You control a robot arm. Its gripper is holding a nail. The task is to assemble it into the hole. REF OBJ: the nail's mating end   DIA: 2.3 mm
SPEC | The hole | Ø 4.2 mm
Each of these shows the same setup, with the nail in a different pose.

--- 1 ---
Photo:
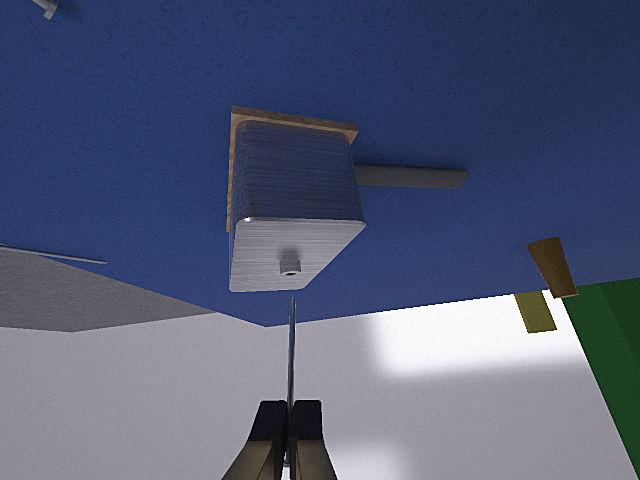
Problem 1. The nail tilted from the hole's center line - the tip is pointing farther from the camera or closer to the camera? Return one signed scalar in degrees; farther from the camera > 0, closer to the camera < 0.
+2
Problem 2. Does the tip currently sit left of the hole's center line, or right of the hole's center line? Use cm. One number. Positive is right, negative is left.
0.0
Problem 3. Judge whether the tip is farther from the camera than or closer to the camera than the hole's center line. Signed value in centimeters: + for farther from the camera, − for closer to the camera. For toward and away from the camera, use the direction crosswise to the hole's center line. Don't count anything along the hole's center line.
+0.1
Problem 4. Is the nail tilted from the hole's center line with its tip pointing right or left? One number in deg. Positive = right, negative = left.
+6

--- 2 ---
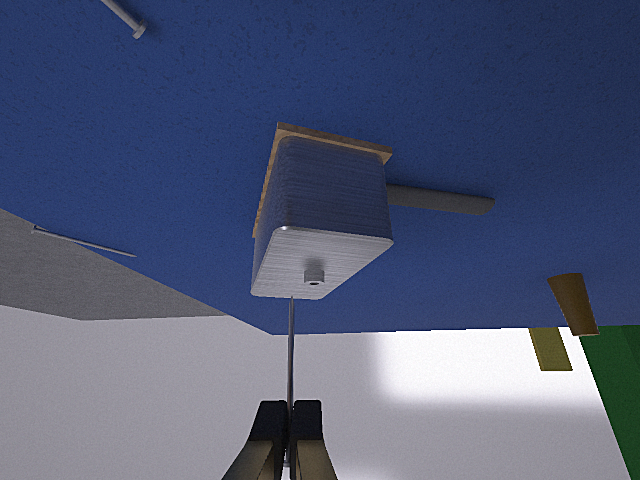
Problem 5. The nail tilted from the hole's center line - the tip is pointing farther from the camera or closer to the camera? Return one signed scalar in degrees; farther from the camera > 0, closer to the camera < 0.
+1
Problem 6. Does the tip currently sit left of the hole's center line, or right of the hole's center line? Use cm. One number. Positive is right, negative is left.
-0.9
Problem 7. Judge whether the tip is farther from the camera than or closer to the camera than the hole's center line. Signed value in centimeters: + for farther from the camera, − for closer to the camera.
-0.3
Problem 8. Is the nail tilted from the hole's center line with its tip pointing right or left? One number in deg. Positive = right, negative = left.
0

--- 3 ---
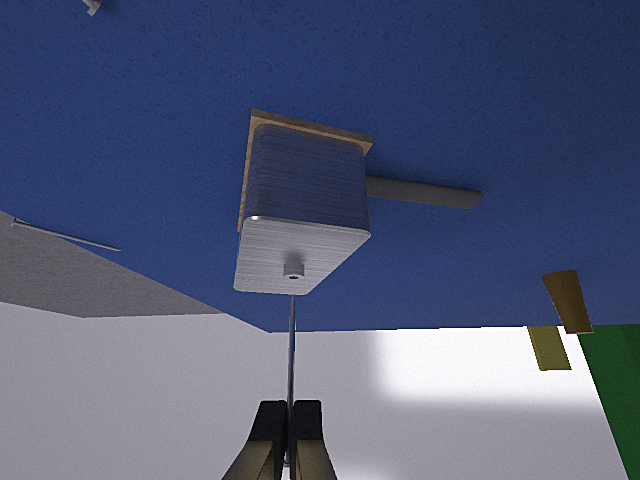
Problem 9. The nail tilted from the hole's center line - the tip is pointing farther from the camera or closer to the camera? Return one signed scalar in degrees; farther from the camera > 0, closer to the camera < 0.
0
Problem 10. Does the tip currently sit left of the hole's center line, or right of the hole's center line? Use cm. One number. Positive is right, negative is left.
0.0
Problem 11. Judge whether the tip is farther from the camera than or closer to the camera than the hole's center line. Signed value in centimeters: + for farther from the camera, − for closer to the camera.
0.0
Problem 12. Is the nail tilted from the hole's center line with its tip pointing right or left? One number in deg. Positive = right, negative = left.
0

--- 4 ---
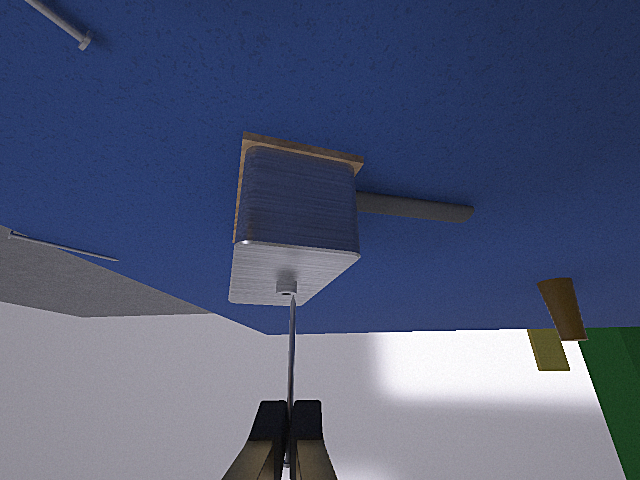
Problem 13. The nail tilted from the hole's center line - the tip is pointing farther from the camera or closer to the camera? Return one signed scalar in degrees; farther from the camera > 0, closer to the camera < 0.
0
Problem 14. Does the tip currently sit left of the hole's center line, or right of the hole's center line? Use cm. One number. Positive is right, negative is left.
+0.3
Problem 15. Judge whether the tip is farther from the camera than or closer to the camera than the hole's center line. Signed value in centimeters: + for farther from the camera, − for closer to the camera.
-0.5
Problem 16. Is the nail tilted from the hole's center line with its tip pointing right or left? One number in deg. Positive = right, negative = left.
0

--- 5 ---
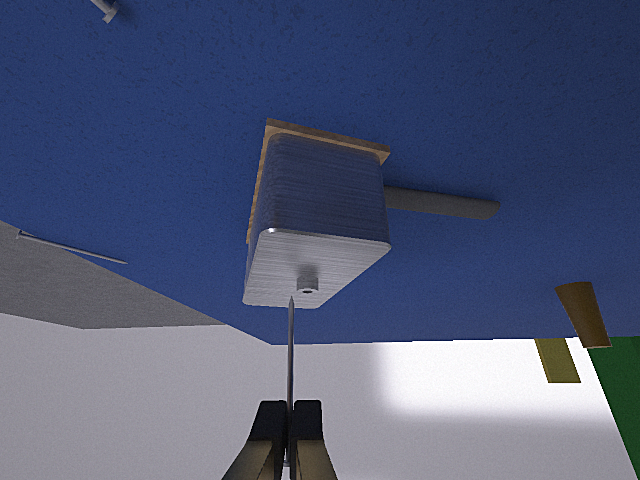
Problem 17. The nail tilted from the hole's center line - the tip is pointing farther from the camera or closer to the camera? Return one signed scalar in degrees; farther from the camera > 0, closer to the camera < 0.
0
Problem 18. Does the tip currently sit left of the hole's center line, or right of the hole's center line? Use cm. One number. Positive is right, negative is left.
-0.6
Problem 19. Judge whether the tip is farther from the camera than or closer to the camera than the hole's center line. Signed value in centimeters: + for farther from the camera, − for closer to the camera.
+0.4
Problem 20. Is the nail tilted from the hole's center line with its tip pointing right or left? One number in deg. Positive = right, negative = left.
-1

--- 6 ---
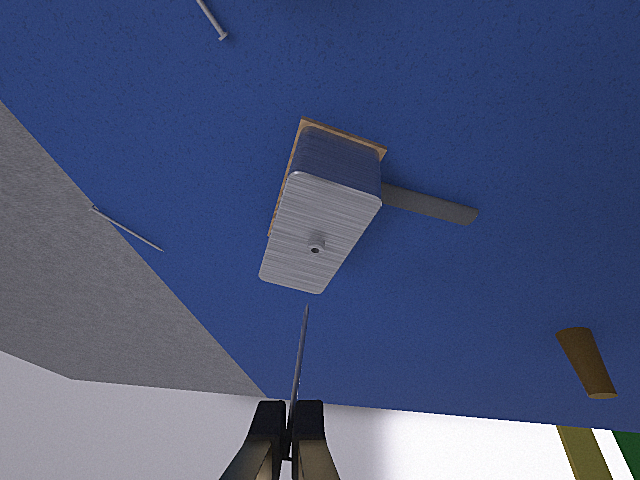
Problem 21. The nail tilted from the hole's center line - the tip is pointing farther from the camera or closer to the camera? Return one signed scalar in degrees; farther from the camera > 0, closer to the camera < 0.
0
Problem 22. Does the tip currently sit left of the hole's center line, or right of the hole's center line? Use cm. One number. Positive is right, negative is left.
0.0
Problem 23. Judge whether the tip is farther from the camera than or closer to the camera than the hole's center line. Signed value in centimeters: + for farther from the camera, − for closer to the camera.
+0.4
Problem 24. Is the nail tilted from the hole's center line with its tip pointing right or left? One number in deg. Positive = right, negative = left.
0
